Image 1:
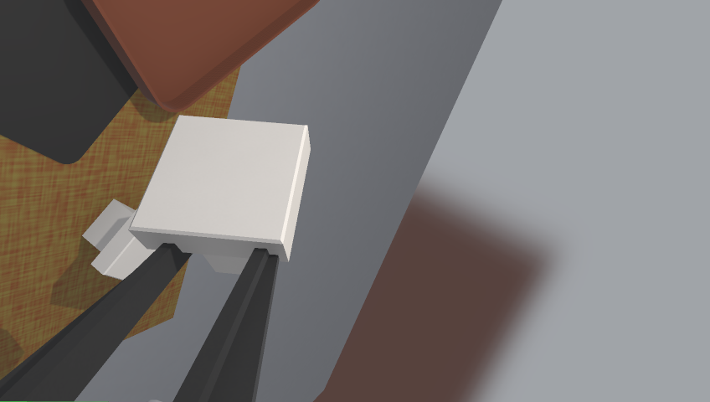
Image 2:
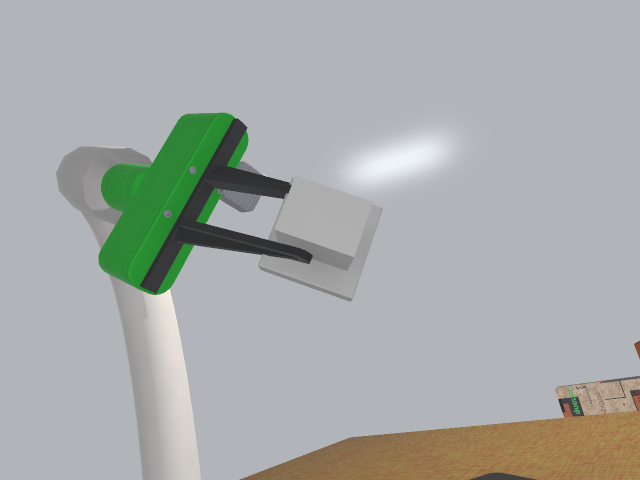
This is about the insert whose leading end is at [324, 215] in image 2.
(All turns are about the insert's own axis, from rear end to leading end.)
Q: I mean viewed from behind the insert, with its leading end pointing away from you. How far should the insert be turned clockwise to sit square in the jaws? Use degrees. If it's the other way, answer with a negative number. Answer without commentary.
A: -5

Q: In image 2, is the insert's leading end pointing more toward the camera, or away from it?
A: toward

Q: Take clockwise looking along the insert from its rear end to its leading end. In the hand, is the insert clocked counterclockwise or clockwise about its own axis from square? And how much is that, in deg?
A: 5 degrees clockwise

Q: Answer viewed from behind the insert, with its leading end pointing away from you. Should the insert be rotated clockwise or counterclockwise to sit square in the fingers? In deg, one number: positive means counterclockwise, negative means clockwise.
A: 5

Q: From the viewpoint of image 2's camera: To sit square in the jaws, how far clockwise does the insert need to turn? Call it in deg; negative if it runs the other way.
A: 5
